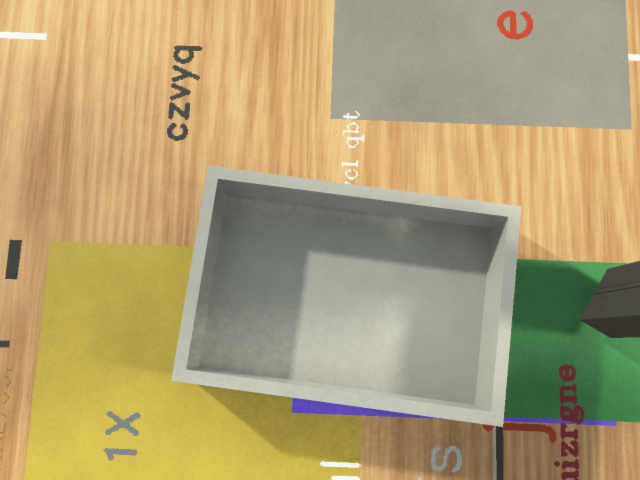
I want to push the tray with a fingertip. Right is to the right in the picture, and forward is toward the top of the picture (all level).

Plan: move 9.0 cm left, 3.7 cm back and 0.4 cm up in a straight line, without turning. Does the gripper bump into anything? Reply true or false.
true
